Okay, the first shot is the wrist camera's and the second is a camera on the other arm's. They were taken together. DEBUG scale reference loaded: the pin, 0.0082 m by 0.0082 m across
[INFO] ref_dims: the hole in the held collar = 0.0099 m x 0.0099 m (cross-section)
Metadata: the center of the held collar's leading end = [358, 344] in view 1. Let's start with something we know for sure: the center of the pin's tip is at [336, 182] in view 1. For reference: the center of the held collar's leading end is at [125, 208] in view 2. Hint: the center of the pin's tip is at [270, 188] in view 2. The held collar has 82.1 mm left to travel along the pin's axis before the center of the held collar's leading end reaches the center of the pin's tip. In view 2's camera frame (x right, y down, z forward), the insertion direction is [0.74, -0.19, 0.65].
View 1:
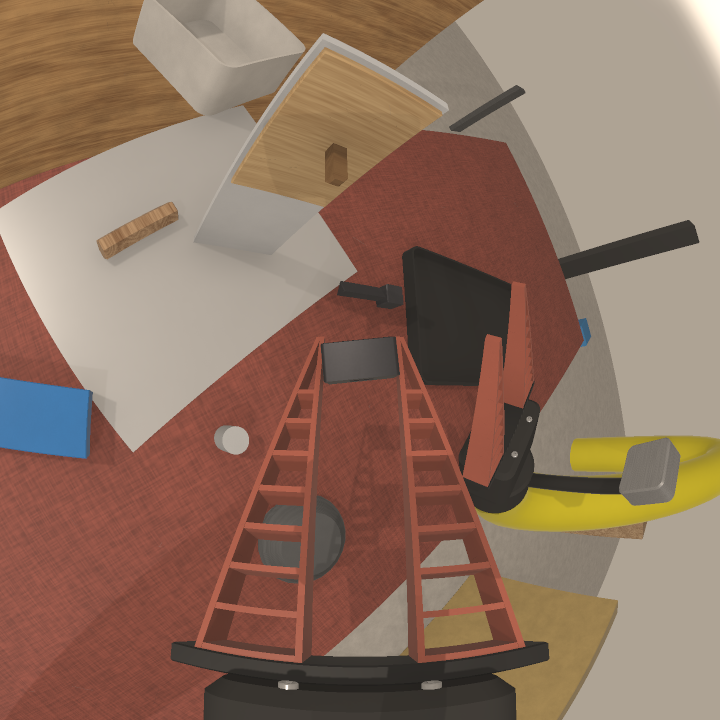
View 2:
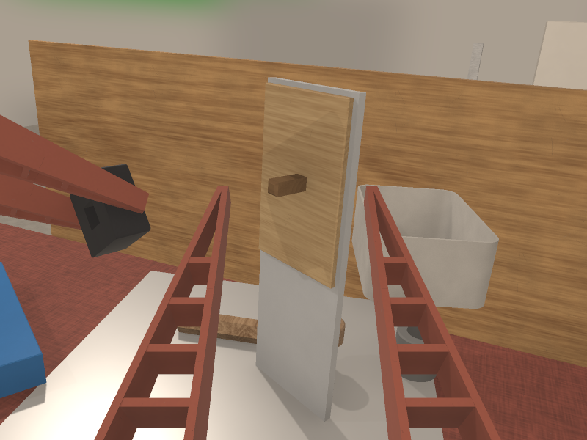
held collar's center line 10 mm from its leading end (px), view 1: [360, 368]
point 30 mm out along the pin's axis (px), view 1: [337, 235]
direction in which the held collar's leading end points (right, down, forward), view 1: [-0.10, -0.99, 0.10]
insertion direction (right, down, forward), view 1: [-0.05, -0.99, 0.13]
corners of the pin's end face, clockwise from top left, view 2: [268, 182], [274, 185], [273, 194], [267, 191]
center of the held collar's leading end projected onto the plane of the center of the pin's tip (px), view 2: [276, 179]
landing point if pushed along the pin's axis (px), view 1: [350, 179]
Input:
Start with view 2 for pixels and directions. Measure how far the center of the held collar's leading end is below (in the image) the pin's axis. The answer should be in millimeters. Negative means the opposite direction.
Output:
-3.9
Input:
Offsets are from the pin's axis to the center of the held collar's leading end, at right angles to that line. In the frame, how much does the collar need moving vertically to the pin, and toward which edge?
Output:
3.9 mm, toward the bottom edge
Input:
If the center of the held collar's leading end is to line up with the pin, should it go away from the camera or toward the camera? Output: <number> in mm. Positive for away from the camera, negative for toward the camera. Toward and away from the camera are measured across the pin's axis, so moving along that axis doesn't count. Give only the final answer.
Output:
6.2
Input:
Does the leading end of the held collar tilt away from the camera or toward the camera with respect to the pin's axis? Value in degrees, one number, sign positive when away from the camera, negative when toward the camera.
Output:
4
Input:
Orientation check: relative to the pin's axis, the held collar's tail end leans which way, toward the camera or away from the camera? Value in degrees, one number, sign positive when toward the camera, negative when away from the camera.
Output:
4
